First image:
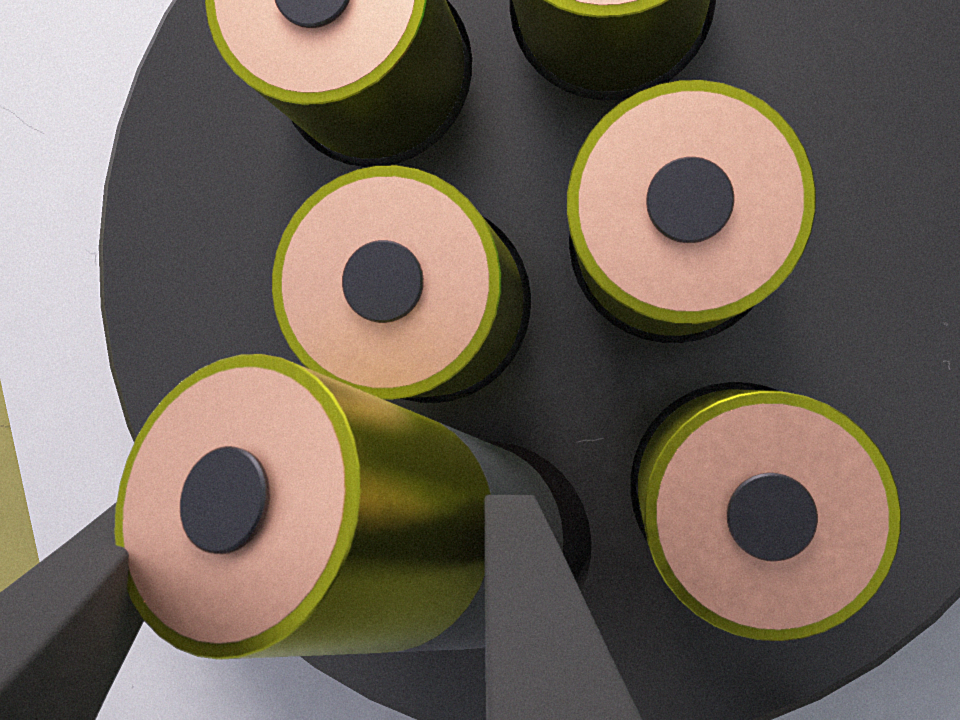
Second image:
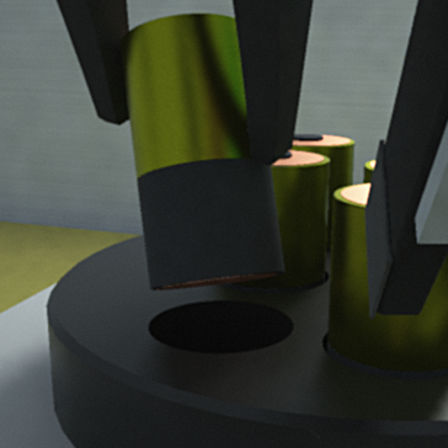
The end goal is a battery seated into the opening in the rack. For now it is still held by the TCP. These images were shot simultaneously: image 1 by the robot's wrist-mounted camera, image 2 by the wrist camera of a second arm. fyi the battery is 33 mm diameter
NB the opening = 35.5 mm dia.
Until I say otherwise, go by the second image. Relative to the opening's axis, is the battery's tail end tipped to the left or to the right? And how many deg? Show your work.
Tip at (218, 282)
50 mm back along its center line: (192, 82)
If it were straight, that would be at (217, 70)
The difference has a component of 26.1 px to the left
At about 4.25 px/mm, that's 26.1 / 4.25 = 6.1 mm
Its tail end leans asin(6.1 / 50) = 7° that way, so its tip points to the right
=> 7 degrees left
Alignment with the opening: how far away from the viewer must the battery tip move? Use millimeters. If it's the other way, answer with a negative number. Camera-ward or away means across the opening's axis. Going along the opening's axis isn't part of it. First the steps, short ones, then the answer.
Tip at (218, 282), opening at (221, 324)
Gap along the axis ≈ 10.2 mm
Pushed straight in, it lands at (218, 321)
Its miss has a component of 3.5 px away from the viewer
Scale that way ≈ 1.47 px/mm
Offset = 3.5 / 1.47 = 2.4 mm
=> -2.4
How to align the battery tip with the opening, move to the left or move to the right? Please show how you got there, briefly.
Tip at (218, 282), opening at (221, 324)
Gap along the axis ≈ 10.2 mm
Pushed straight in, it lands at (218, 321)
Its miss has a component of 3.2 px to the left
Scale that way ≈ 4.07 px/mm
Offset = 3.2 / 4.07 = 0.8 mm
=> Right
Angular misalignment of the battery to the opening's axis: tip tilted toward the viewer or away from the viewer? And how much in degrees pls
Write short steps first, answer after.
If it were straight, the battery would be seen about 72° from end-on
It's seen about 93° from end-on
Its tail end leans 93 - 72 = 21° away from the viewer, so its tip points toward the viewer
=> 21 degrees toward
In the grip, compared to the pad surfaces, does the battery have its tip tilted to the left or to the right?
Right
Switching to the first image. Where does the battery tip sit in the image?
(469, 543)
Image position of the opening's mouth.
(488, 543)
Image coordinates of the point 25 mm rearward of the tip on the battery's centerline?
(393, 530)
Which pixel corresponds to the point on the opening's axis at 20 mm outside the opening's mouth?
(472, 564)
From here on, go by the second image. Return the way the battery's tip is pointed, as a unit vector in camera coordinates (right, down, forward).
[0.13, 0.99, -0.06]
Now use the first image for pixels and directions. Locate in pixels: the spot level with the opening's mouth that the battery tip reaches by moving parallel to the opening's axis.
(477, 534)
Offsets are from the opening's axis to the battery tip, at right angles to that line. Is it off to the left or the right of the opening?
left
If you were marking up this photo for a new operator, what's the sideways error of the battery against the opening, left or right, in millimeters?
Left, 2.0 mm
